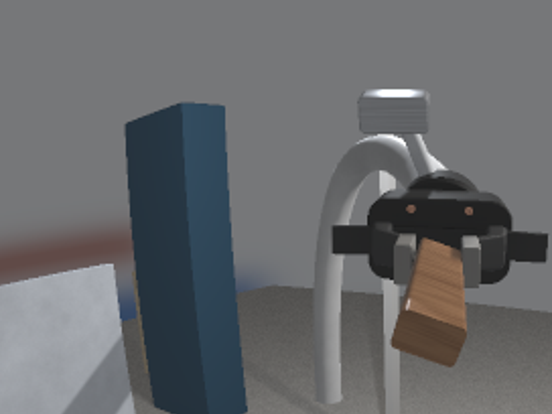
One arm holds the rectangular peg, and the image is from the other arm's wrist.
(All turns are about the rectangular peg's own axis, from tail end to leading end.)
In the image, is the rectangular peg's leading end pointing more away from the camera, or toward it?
Toward
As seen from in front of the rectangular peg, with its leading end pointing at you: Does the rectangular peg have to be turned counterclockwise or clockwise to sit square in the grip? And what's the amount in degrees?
Counterclockwise, 17°
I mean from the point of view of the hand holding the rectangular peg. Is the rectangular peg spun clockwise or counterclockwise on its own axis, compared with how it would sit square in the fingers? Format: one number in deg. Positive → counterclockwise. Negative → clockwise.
17
